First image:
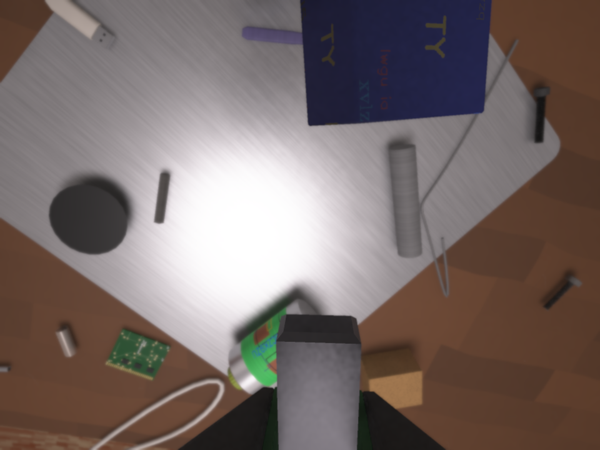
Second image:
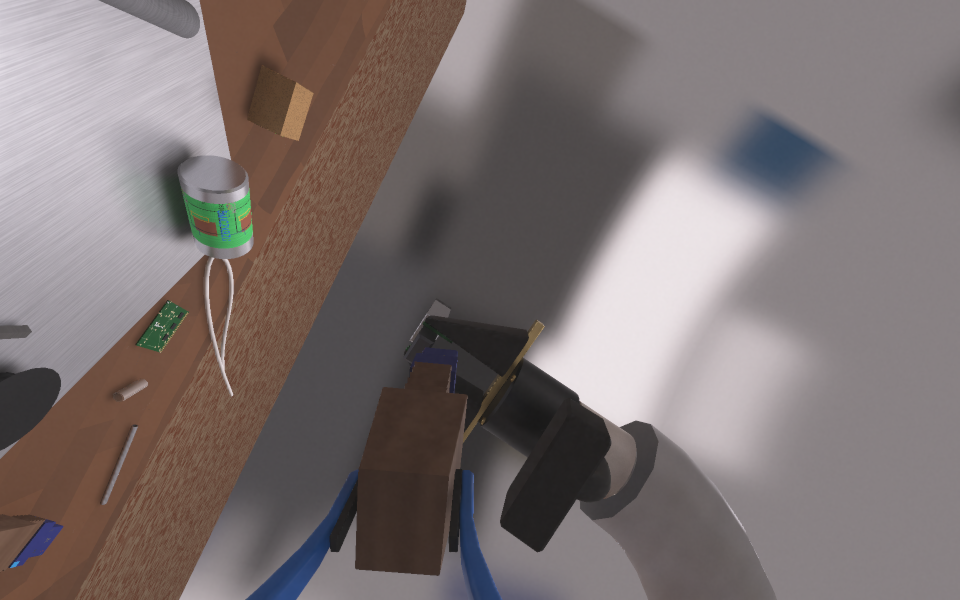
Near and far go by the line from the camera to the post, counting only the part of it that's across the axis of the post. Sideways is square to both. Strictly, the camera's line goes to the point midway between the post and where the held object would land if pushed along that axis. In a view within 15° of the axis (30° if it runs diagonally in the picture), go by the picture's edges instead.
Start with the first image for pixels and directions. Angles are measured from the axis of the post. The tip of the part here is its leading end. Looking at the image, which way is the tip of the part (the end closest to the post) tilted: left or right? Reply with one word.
right
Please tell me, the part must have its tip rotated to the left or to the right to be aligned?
To the left.
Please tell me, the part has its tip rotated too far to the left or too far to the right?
Too far to the right.
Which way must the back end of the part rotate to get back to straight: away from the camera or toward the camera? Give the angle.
Away from the camera, 2°
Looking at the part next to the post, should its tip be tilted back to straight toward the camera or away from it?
Its tip should be tilted back toward the camera.
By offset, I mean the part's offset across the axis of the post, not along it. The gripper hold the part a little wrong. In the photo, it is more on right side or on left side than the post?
Right side
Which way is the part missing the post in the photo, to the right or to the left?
It's missing it to the right.
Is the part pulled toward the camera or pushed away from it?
pulled
